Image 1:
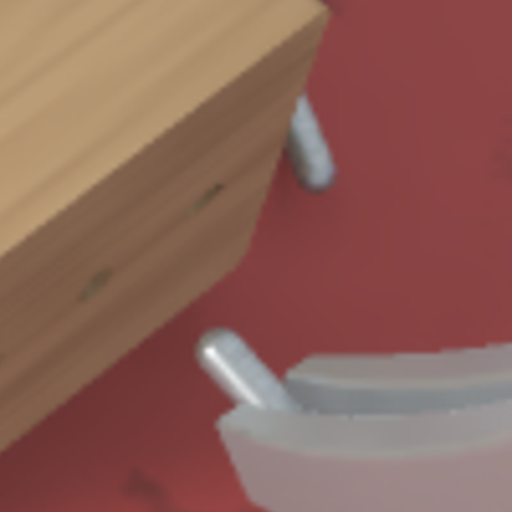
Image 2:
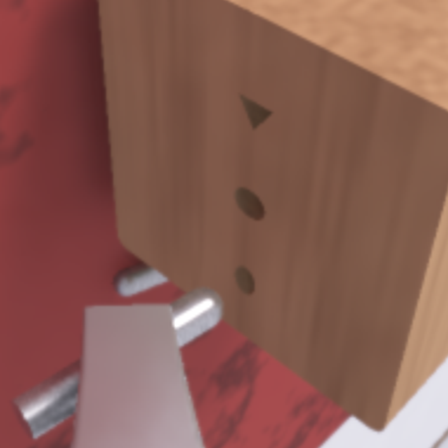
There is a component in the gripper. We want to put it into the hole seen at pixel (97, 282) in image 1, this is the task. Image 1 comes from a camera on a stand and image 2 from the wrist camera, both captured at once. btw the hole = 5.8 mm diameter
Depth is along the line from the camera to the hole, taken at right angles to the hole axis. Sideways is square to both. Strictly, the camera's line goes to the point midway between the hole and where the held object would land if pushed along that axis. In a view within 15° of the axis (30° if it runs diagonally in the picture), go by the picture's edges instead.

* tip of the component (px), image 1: (204, 334)
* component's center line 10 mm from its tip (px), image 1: (261, 397)
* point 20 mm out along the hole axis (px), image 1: (214, 392)
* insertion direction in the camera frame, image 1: [-0.65, -0.68, 0.35]
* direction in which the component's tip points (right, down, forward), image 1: [-0.64, -0.75, 0.19]
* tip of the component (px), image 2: (218, 298)
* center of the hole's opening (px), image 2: (249, 203)
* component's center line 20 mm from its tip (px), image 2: (98, 372)
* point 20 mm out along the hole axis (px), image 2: (157, 282)
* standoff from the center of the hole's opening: 15.9 mm
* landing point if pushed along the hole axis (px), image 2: (290, 233)
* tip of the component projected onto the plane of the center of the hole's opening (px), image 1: (110, 247)
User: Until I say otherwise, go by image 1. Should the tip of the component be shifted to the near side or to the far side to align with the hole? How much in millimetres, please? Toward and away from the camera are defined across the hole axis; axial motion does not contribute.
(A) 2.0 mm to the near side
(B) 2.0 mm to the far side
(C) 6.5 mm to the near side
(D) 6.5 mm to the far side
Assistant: D
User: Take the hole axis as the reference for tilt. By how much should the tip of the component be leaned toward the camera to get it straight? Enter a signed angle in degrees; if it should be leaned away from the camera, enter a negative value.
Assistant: -9°
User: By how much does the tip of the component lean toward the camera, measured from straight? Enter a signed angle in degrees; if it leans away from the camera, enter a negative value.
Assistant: 9°
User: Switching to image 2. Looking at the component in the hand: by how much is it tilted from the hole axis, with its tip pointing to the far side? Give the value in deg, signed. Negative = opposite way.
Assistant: -5
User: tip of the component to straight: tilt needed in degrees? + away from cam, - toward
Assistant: +5°
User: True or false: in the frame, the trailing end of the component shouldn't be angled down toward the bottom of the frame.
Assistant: False
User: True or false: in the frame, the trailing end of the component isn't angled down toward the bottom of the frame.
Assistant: True
